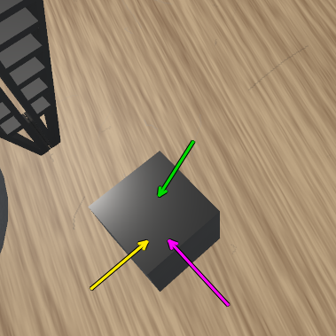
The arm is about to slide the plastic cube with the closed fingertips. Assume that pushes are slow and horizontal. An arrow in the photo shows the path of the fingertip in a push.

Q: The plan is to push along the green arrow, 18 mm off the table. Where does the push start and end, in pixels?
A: From [193, 141] to [159, 195]

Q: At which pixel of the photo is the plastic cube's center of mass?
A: [159, 223]

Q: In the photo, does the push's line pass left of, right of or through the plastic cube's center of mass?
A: Left of it

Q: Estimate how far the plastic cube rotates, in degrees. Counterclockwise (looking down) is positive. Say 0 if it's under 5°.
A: 19
